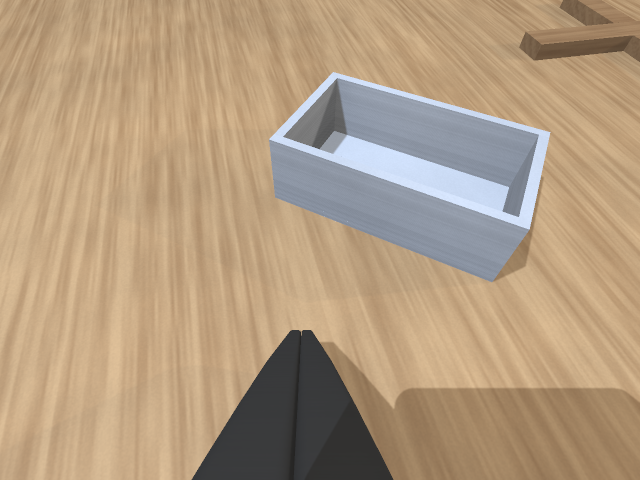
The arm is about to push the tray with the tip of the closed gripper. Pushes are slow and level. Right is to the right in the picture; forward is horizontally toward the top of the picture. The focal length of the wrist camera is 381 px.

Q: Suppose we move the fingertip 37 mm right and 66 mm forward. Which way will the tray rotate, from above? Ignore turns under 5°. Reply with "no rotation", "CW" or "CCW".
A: no rotation
